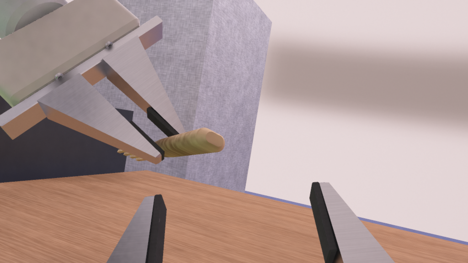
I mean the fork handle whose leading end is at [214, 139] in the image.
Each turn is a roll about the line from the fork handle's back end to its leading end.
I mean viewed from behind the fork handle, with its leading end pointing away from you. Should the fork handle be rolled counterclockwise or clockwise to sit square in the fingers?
Counterclockwise

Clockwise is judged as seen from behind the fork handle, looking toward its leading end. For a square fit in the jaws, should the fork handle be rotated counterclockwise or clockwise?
Counterclockwise

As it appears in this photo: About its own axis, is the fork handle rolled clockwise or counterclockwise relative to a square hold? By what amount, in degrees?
Counterclockwise, 26°
